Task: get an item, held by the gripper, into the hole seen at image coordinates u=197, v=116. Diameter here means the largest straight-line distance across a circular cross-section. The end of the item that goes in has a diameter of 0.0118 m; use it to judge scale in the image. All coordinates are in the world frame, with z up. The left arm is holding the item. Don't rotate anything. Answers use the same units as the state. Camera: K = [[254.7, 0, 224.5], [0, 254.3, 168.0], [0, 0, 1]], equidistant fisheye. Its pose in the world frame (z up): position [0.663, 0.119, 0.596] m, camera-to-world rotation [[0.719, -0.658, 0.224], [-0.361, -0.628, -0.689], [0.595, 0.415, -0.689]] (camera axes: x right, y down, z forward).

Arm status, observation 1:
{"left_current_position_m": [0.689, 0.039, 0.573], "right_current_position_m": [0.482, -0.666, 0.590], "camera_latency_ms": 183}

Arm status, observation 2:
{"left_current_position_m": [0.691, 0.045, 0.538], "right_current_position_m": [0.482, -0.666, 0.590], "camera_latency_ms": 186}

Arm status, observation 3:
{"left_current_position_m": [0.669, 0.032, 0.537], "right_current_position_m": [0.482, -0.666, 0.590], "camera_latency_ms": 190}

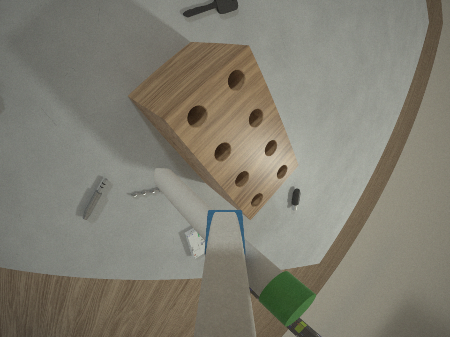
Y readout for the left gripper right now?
0.032 m
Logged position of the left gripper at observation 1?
[0.689, 0.039, 0.573]
